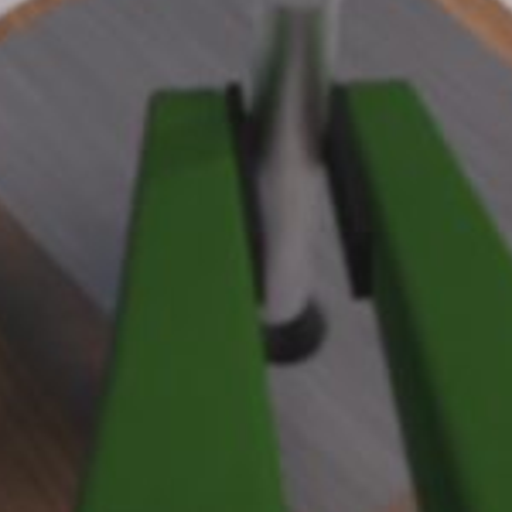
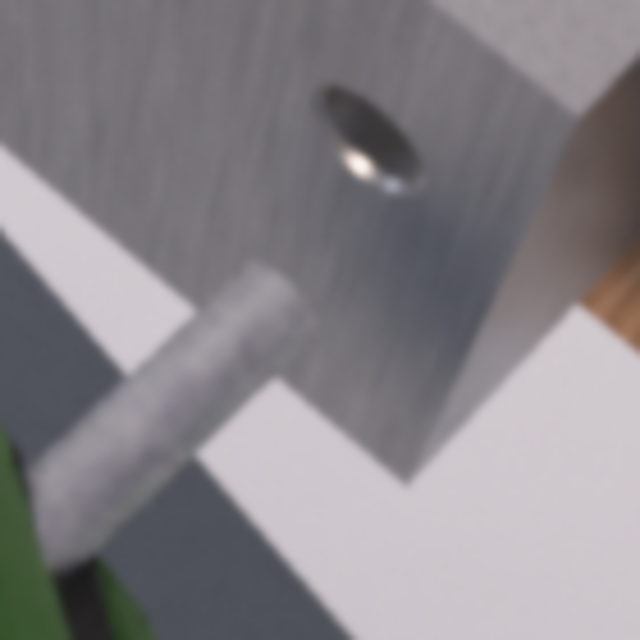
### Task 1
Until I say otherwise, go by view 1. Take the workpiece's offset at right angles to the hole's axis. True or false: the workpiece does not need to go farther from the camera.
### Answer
False
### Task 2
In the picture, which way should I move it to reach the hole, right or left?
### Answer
right
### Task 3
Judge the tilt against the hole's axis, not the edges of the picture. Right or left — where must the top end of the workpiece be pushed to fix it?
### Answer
It must be pushed to the left.
